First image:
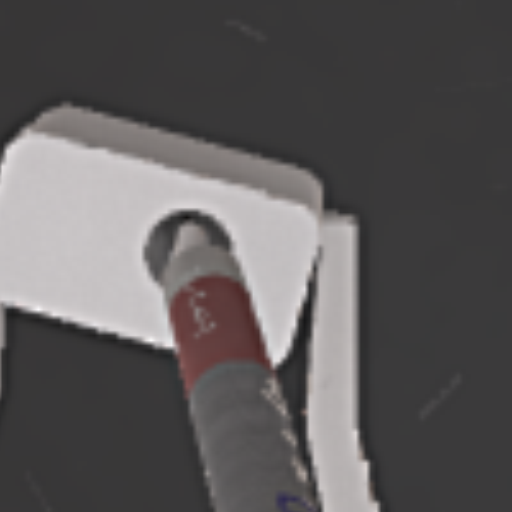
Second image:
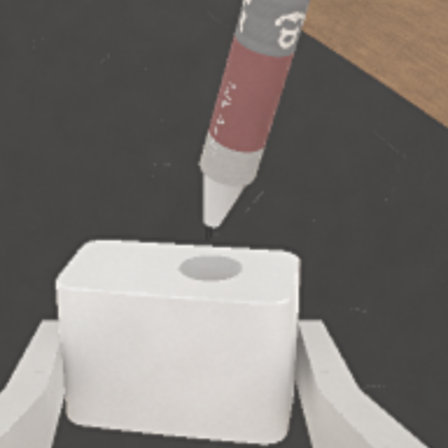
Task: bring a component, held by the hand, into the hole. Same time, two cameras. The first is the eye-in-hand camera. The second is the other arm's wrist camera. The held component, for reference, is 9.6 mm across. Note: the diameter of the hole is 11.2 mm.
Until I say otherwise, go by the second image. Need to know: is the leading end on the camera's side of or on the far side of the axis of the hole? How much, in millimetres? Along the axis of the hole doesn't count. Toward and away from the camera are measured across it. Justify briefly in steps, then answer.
The second image: leading end at (207, 238), hole at (210, 267)
The first image: leading end at (185, 218), hole at (188, 254)
Let g be the gap along the axis, d the offset away from the second image's camera, and s the offset to the right in the second image
s ≈ -0.6 mm
In the second image it looks 5.3 mm out along the axis: 0.92 g + 0.4 d = 5.3
In the first image it looks -3.9 mm out along the axis: 0.21 g - 0.94 d - 0.27 s = -3.9
Solving: g = 3.5 mm, d = 5.1 mm
Answer: 5.1 mm to the far side
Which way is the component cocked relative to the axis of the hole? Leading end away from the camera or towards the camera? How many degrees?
17° away
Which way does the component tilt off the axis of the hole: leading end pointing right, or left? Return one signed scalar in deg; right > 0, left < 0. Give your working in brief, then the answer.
Leading end at (207, 238)
30 mm back along its center line: (249, 96)
If it were straight, that would be at (206, 72)
The difference has a component of 41.6 px right
At about 6.09 px/mm, that's 41.6 / 6.09 = 6.8 mm
Its back end leans asin(6.8 / 30) = 13° that way, so its leading end points left
Answer: -13
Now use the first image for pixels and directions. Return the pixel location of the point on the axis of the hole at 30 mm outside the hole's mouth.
(167, 307)
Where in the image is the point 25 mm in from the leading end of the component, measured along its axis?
(214, 324)
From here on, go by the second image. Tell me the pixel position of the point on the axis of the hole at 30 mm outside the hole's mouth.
(210, 99)
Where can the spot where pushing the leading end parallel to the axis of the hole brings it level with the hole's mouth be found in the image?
(207, 256)
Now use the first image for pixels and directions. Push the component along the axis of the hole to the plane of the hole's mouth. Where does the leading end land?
(187, 213)
